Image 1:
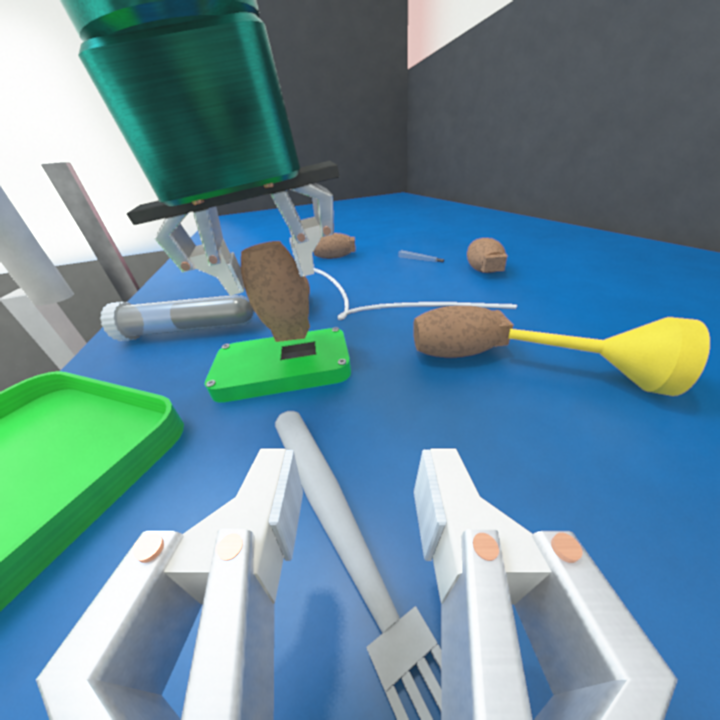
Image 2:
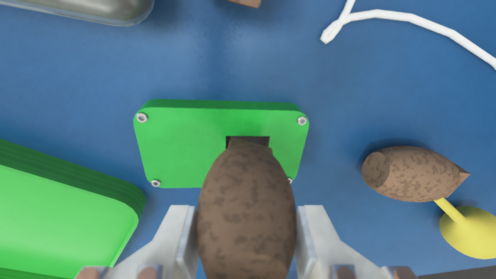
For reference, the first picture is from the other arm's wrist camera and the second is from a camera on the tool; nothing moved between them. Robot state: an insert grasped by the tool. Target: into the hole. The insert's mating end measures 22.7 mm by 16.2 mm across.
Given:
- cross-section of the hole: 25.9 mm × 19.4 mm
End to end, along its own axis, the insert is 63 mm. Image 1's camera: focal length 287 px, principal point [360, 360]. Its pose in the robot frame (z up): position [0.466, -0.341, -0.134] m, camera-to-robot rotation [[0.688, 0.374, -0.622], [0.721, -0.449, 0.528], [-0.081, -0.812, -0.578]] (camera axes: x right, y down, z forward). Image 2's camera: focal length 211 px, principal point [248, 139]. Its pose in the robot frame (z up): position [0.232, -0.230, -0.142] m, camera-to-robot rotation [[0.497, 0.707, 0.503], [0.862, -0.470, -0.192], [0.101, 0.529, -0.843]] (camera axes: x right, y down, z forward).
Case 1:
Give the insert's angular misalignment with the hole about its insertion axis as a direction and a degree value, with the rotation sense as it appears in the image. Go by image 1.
clockwise 14.3 deg
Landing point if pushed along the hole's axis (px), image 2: [245, 142]
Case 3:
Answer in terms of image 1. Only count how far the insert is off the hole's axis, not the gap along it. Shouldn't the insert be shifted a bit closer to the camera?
Yes
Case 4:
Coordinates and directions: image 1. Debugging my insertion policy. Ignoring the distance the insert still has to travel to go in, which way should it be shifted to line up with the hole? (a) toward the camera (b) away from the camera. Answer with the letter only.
a
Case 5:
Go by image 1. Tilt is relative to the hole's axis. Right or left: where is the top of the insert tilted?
left
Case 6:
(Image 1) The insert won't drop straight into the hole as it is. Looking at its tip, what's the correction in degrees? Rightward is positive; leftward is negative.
-5.7°
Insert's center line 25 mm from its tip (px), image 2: [246, 185]
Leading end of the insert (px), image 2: [247, 153]
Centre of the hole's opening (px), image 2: [247, 149]
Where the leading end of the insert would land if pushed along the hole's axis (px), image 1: [296, 347]
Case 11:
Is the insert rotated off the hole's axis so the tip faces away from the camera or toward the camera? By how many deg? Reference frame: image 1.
1.8 deg toward
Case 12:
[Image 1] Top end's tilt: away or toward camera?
away
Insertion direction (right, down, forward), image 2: [-0.10, -0.53, 0.84]
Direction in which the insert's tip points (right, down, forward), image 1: [0.18, 0.80, 0.57]
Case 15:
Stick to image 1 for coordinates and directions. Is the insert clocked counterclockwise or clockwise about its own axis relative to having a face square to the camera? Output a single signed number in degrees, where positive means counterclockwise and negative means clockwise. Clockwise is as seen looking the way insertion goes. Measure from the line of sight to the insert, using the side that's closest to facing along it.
-25.1
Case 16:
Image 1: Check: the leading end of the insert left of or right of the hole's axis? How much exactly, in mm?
0.7 mm left
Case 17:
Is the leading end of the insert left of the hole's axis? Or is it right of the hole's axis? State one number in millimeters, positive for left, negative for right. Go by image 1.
0.7
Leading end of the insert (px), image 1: [293, 334]
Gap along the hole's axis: 10.8 mm
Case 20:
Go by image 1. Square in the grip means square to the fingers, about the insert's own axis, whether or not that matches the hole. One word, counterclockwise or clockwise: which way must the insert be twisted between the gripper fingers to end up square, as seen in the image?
counterclockwise
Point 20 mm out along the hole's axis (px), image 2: [250, 171]
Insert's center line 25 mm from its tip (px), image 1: [281, 303]
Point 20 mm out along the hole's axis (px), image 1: [292, 326]
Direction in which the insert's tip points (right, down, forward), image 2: [0.00, -0.51, 0.86]
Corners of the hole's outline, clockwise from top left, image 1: [281, 346], [315, 340], [316, 354], [280, 360]
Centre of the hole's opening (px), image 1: [298, 350]
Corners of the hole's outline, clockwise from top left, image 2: [225, 135], [270, 136], [266, 162], [225, 162]
